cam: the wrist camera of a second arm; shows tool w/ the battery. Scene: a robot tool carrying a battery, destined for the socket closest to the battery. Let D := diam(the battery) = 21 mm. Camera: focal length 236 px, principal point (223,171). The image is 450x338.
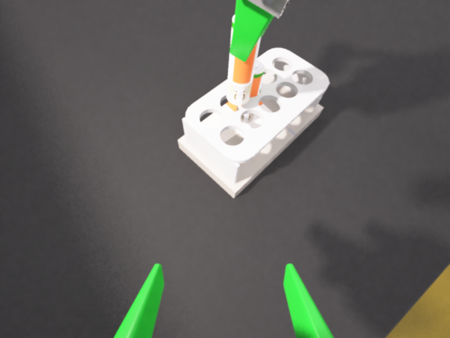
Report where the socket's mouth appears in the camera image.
(231,102)
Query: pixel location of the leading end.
(237,96)
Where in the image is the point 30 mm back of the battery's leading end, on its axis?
(241,69)
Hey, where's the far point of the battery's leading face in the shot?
(238,88)
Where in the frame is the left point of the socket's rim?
(219,101)
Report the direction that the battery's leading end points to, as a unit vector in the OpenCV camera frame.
[-0.04, 0.45, 0.89]
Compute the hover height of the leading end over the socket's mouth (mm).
11 mm
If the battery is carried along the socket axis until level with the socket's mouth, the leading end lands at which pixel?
(236,104)
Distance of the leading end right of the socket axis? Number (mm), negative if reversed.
+6
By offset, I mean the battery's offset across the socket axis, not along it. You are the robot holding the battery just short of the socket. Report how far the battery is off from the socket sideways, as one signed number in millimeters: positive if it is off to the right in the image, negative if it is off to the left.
+6 mm
